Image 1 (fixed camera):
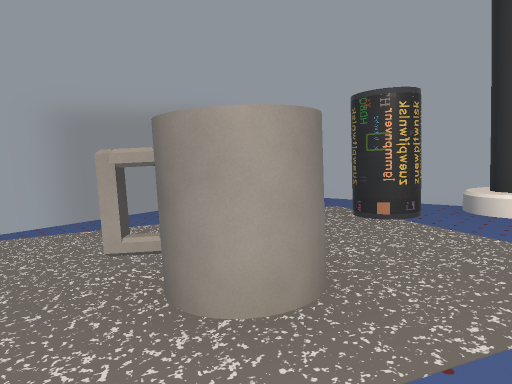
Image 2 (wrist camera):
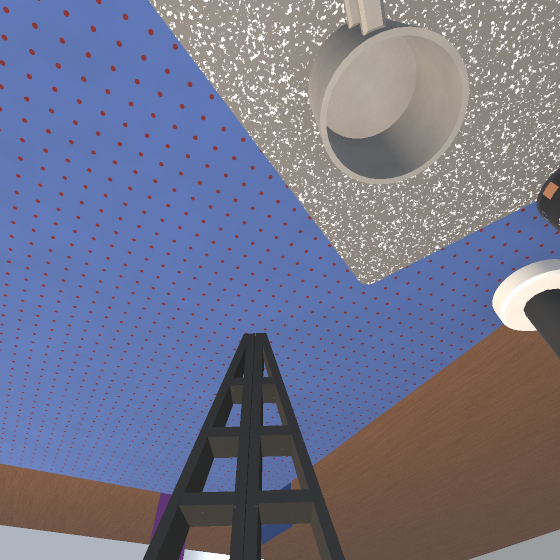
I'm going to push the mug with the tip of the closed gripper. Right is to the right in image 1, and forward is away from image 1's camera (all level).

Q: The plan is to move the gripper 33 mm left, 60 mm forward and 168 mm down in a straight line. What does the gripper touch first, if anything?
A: The mug
